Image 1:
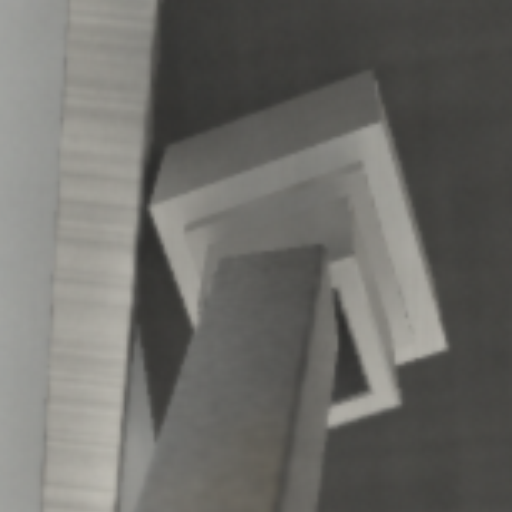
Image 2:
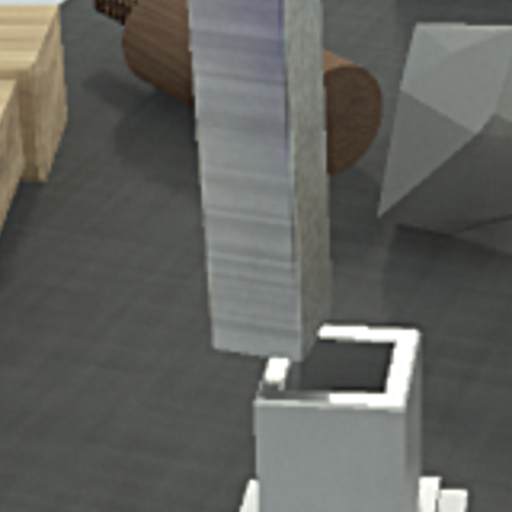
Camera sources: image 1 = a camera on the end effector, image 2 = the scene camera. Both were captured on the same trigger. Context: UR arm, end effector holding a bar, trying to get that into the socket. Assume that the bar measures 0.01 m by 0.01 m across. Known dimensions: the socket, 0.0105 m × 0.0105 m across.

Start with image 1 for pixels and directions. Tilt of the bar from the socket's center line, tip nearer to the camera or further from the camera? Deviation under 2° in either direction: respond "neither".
neither

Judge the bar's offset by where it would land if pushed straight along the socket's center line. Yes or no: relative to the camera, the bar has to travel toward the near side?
No

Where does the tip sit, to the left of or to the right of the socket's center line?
Left

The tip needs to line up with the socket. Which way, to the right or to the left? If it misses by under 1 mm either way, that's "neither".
Right

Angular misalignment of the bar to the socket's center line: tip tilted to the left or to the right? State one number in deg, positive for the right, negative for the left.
4

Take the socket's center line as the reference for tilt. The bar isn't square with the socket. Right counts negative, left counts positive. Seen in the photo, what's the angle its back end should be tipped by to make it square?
-4°

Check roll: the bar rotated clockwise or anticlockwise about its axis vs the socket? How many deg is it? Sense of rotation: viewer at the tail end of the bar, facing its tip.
Clockwise, 11°
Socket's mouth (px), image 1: (299, 359)
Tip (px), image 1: (278, 304)
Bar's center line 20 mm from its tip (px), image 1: (258, 389)
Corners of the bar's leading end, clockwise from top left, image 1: (215, 257), (326, 243), (338, 350), (231, 362)
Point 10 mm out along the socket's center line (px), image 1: (299, 399)
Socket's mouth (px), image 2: (339, 363)
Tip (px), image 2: (273, 328)
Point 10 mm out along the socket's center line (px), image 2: (338, 281)
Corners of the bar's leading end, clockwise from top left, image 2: (245, 295), (334, 309), (302, 362), (210, 348)
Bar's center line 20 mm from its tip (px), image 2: (264, 163)
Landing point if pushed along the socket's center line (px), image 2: (274, 360)
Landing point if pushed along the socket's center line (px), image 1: (278, 291)

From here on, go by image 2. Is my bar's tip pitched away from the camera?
Yes.

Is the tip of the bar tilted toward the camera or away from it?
away
